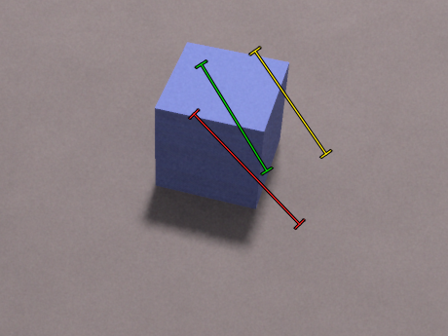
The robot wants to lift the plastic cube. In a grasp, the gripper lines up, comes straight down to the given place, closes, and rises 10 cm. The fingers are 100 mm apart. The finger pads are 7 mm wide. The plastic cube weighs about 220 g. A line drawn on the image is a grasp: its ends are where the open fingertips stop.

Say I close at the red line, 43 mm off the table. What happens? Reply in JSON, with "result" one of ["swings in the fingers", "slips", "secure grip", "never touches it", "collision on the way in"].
{"result": "collision on the way in"}
